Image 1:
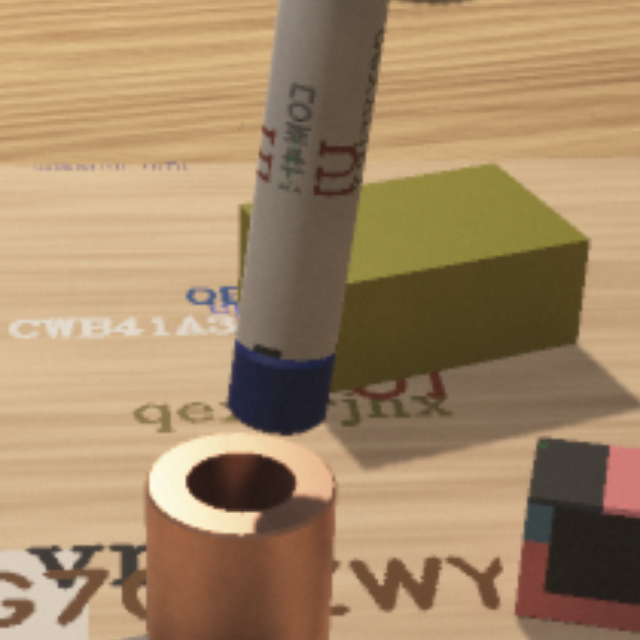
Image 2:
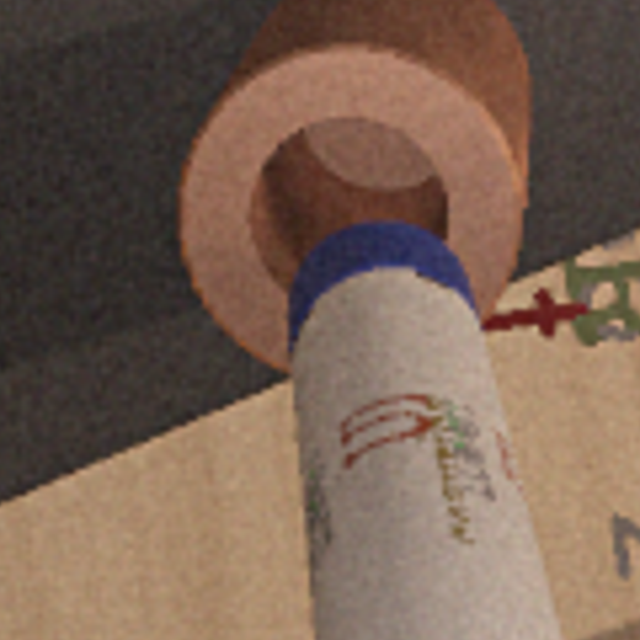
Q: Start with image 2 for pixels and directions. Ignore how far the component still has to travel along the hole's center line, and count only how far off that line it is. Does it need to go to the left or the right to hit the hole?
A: left

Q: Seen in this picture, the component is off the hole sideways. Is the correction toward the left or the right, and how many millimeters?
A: Toward the left, 2.2 mm

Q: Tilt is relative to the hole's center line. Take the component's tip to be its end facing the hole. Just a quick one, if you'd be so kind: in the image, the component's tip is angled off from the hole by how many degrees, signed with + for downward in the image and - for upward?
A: -6°

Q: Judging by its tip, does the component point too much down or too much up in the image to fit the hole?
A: up

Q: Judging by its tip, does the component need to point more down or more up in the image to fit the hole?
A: down

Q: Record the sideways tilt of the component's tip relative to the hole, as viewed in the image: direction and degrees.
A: Left, 7°

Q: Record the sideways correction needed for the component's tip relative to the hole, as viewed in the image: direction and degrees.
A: Right, 7°

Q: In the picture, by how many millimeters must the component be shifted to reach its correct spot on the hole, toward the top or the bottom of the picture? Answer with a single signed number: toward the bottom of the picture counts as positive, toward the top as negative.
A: -3.4 mm

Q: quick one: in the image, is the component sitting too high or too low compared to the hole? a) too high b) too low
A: b

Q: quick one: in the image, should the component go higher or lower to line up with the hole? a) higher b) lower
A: a
